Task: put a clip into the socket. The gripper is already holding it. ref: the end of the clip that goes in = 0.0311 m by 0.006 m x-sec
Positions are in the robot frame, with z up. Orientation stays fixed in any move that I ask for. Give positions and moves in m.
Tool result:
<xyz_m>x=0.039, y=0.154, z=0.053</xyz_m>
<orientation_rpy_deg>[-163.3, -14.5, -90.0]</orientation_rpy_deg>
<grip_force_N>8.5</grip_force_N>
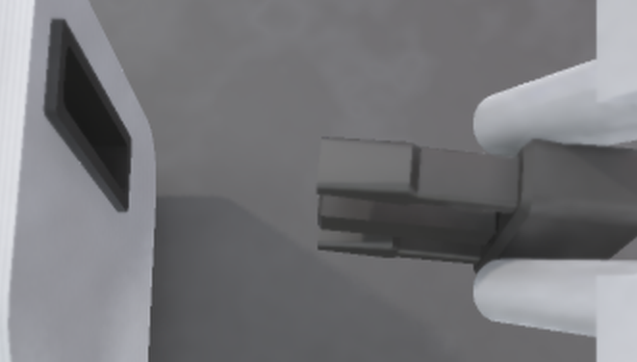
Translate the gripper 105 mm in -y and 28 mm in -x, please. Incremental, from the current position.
x=-0.028, y=-0.105, z=0.000

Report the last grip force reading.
8.5 N
